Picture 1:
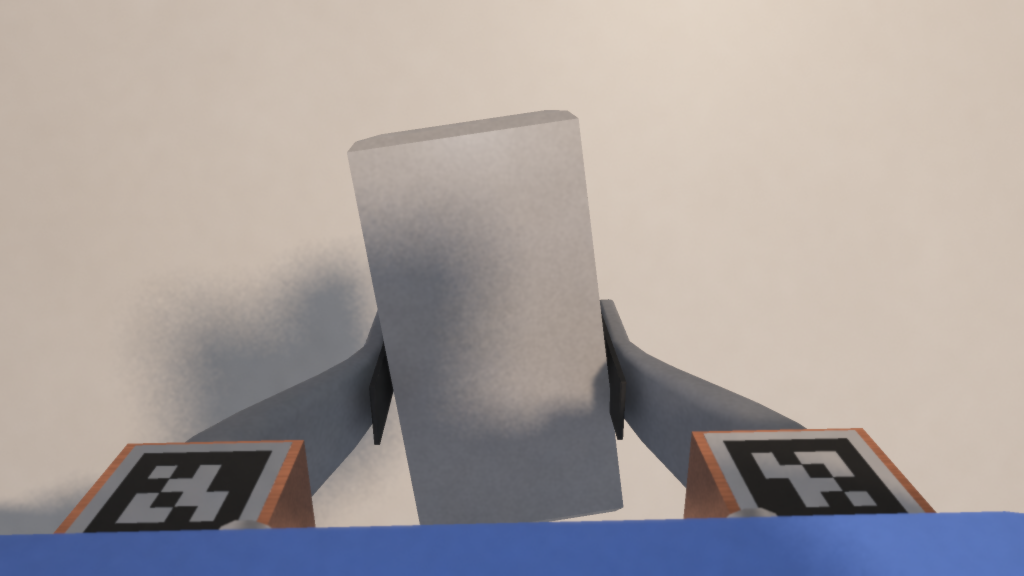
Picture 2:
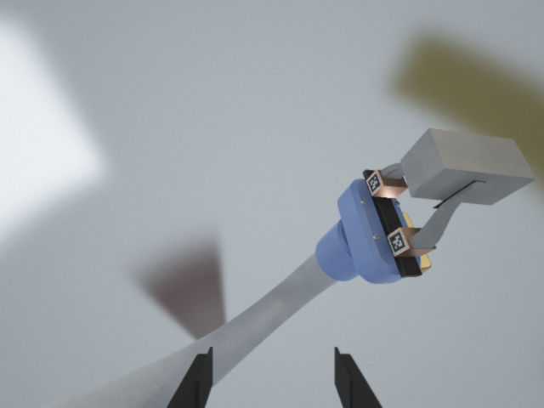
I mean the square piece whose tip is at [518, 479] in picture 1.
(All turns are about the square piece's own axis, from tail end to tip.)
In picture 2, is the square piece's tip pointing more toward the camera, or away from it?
Toward
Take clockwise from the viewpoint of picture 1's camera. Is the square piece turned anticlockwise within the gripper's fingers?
Yes
